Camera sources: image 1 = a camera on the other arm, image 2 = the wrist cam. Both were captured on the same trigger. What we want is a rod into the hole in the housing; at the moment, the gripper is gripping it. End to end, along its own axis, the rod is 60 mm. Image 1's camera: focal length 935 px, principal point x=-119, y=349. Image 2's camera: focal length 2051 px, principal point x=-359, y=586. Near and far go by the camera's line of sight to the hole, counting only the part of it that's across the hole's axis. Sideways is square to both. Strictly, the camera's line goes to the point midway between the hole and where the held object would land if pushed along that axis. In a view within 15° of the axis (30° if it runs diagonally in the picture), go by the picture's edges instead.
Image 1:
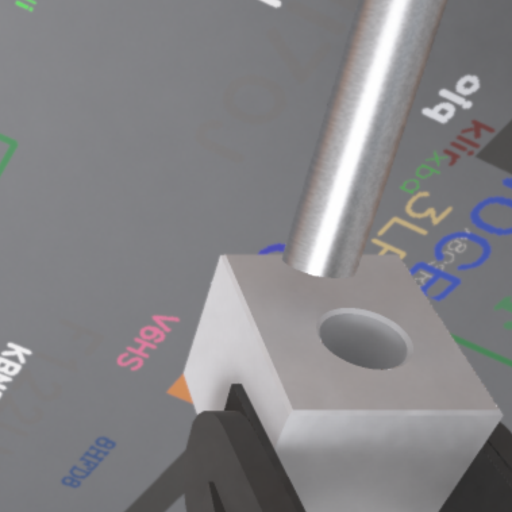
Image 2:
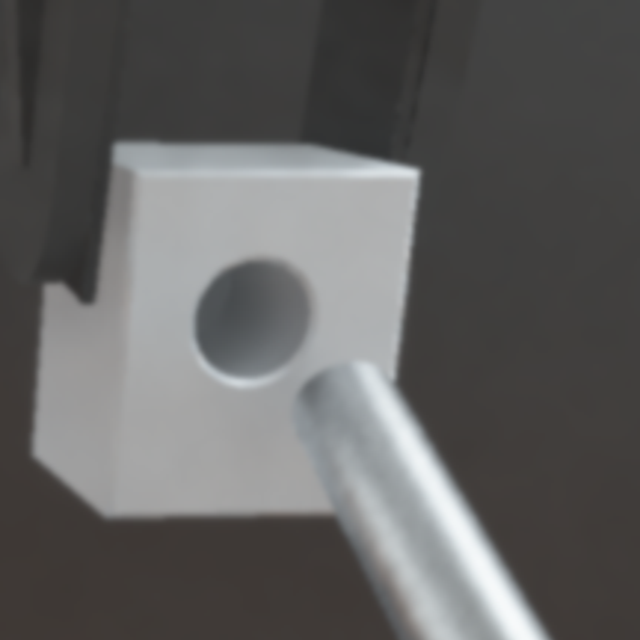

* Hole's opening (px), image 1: x=364, y=337
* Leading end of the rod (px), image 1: x=318, y=265
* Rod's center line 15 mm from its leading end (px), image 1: x=368, y=106
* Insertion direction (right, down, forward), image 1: [0.00, 0.73, 0.69]
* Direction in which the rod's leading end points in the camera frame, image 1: [-0.09, 0.90, 0.43]
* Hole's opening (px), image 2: x=254, y=321
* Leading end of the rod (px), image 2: x=343, y=407
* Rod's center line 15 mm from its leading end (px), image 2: x=416, y=537
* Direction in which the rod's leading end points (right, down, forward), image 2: [0.00, -0.57, 0.82]
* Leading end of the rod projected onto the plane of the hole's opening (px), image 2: x=311, y=391
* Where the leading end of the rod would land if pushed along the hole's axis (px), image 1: x=302, y=305
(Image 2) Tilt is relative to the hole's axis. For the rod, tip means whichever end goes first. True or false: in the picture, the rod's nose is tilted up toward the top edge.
True
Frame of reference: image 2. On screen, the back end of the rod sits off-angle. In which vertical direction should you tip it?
Up
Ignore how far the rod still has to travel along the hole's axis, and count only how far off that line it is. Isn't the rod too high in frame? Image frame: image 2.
No
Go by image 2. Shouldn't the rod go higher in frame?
Yes
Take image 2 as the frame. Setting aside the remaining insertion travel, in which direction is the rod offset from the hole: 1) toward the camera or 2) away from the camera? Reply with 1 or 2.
2
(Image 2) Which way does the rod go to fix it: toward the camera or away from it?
Toward the camera, 6.0 mm.
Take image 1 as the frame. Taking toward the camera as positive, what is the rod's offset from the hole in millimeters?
-1.5 mm
